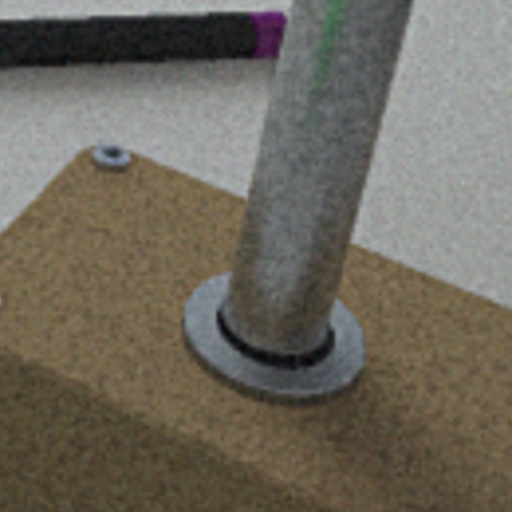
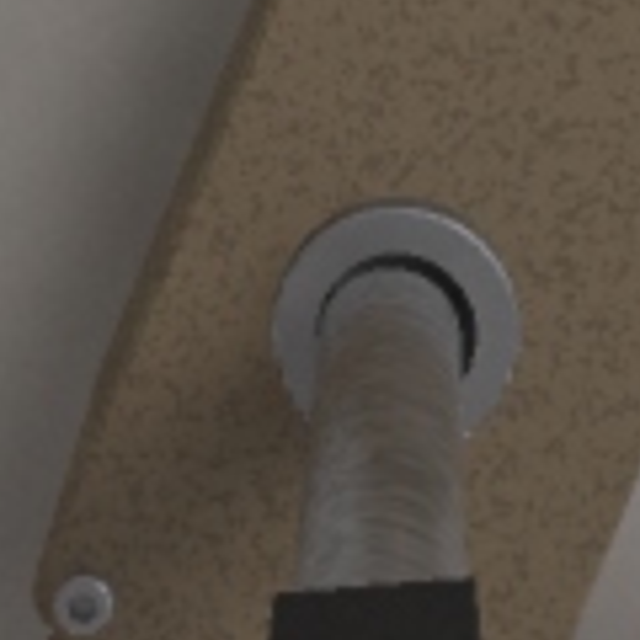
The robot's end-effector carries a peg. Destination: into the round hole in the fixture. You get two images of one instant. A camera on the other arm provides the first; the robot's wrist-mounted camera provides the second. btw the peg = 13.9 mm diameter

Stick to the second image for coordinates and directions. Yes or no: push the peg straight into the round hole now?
Yes. It's lined up and straight, so push it straight in.
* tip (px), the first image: (274, 318)
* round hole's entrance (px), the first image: (275, 327)
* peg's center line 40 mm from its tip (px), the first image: (335, 68)
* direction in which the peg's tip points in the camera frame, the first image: [-0.09, 0.87, 0.49]
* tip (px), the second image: (389, 341)
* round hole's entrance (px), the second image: (396, 334)
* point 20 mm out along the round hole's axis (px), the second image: (392, 460)
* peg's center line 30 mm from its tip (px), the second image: (381, 545)
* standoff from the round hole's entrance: 2 mm
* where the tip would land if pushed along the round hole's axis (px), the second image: (390, 329)
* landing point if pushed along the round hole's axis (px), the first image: (271, 330)
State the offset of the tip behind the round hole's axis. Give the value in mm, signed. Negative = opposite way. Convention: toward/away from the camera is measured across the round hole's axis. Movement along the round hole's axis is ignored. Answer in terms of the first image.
-1
